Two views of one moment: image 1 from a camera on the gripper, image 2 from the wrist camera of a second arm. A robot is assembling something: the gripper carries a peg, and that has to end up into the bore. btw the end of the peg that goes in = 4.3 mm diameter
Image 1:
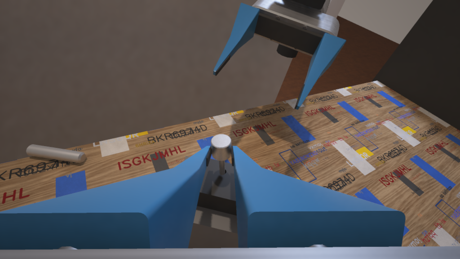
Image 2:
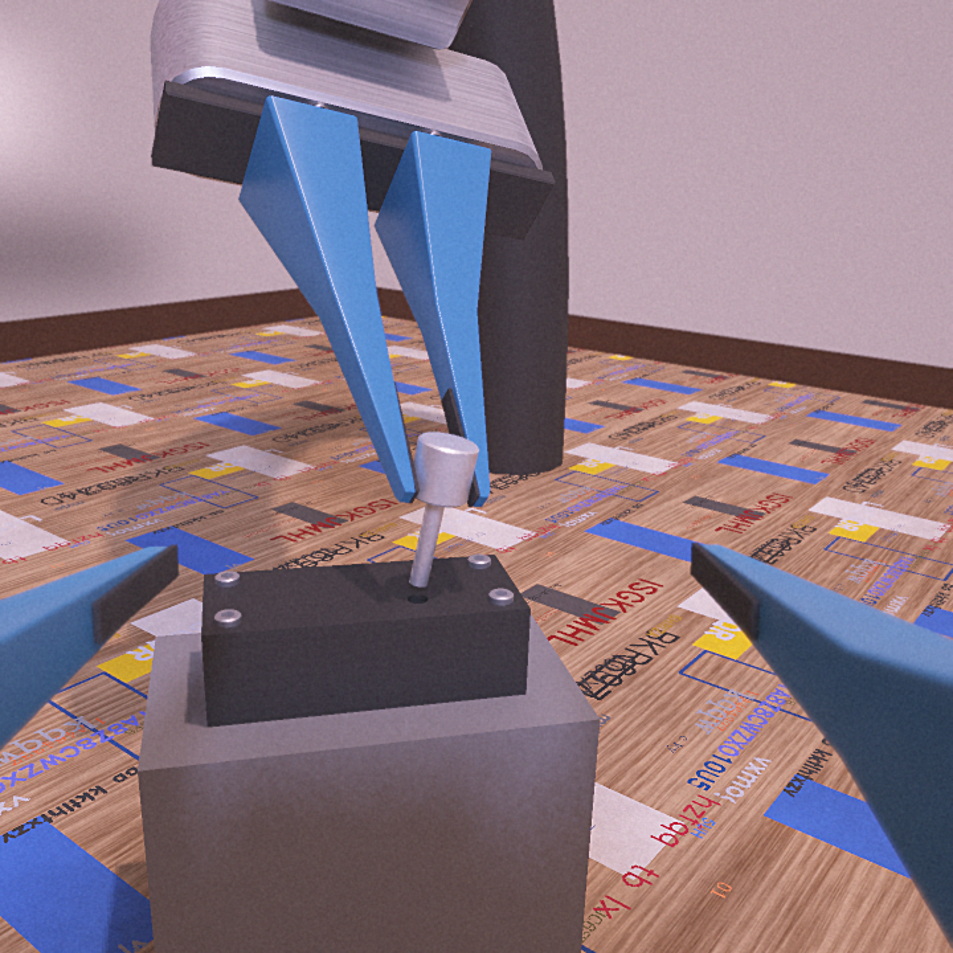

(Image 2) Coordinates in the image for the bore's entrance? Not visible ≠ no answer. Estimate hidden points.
(417, 599)

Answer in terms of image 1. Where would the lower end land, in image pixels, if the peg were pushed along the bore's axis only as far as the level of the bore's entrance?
(221, 174)

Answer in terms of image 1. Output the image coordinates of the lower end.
(222, 172)

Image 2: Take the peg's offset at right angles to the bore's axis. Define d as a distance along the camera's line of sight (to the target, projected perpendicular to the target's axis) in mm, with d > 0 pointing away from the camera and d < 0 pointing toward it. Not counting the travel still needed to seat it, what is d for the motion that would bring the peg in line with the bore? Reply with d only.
-3.5

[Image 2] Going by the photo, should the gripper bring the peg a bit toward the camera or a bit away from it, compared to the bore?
A bit toward the camera, 3.5 mm.

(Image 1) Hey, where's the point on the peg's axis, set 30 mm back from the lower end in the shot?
(221, 145)

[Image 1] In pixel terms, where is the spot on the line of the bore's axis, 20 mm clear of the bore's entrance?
(227, 155)

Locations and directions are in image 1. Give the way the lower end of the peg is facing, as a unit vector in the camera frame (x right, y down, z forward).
[0.00, 0.75, 0.66]

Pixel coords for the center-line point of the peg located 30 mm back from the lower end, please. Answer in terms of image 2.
(444, 461)

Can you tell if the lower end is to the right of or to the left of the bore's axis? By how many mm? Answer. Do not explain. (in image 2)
Right, 0.1 mm

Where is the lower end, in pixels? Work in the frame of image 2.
(418, 582)

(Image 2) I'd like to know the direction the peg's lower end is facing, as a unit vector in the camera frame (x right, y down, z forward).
[-0.21, 0.93, 0.30]

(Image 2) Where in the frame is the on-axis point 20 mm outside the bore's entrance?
(418, 517)

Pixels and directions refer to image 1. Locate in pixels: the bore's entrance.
(223, 171)

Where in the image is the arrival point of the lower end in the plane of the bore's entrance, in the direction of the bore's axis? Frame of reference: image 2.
(418, 592)
